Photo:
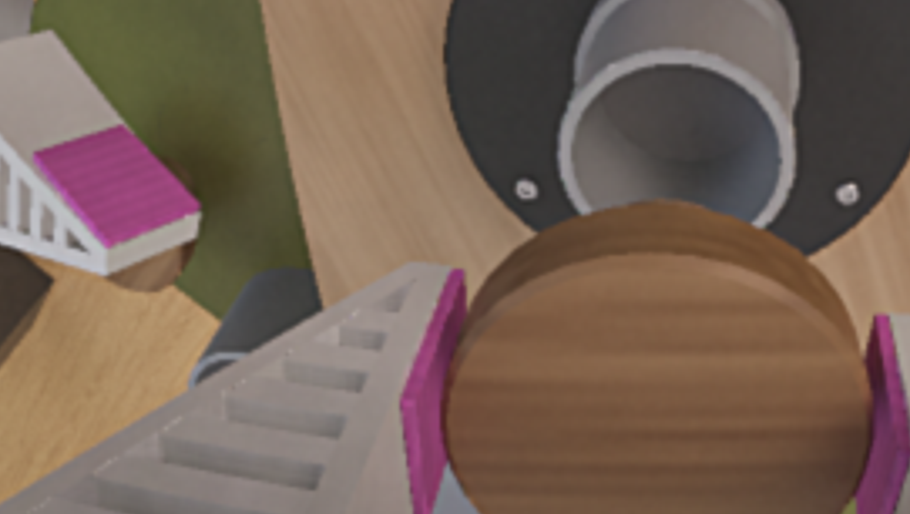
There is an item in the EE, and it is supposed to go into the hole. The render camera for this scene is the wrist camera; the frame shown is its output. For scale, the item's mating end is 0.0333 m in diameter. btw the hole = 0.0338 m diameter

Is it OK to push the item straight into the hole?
No. Tilt the item's tail end 2 degrees to the left and 4 degrees away from the viewer, pivoting on its leading end. Then guide it straight in.
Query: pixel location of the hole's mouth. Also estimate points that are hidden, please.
(675, 160)
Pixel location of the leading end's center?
(662, 287)
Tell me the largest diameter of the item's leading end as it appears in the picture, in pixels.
196 px
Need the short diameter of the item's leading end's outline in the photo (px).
167 px
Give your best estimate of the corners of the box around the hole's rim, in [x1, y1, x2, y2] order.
[571, 64, 781, 249]
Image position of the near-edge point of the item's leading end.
(672, 199)
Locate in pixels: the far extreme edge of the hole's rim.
(665, 248)
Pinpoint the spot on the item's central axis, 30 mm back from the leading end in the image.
(657, 434)
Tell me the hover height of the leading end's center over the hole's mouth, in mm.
34.8 mm
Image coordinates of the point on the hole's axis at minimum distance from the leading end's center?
(660, 286)
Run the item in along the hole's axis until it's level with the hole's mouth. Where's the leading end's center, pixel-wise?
(677, 161)
